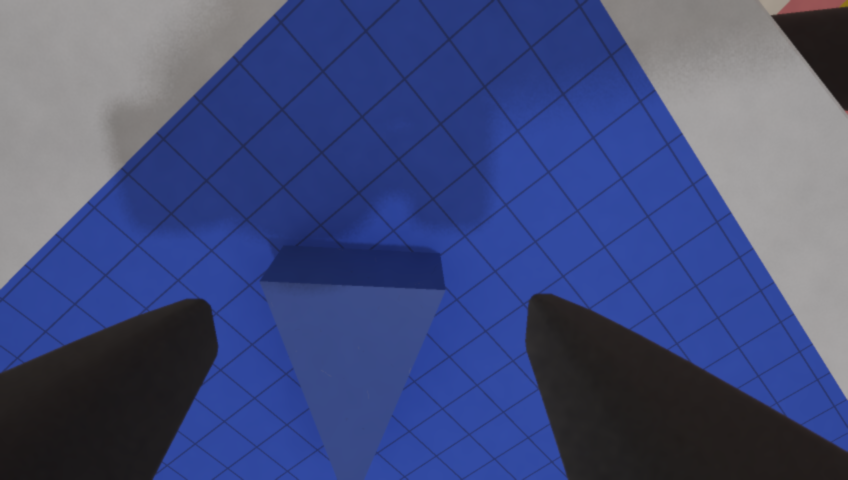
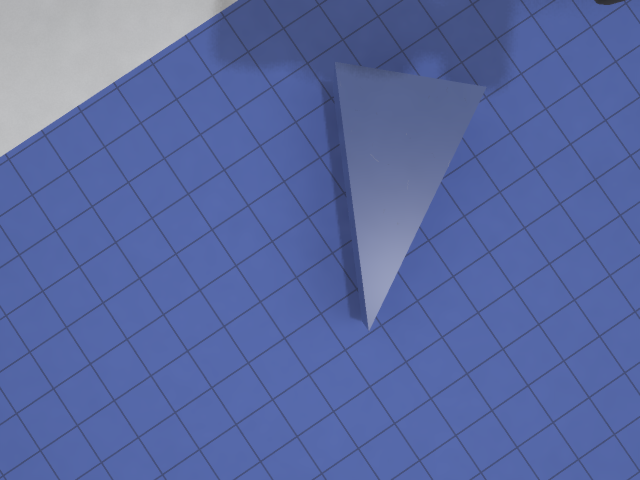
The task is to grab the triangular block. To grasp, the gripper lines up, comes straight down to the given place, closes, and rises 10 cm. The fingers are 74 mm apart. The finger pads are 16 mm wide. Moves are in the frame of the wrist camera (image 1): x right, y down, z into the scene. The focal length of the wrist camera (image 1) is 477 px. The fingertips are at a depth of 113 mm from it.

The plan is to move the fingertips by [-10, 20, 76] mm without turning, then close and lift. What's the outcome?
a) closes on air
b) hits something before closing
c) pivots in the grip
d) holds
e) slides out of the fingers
d

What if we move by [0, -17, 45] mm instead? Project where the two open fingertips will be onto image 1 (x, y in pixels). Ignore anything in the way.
[274, 249] and [497, 246]

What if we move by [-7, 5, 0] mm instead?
[185, 348] and [497, 343]

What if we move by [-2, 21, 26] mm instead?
[246, 381] and [499, 376]

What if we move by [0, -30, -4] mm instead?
[209, 199] and [531, 195]

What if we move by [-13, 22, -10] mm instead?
[135, 436] and [477, 429]

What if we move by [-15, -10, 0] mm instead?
[151, 286] and [464, 282]

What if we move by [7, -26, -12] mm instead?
[224, 212] and [571, 208]
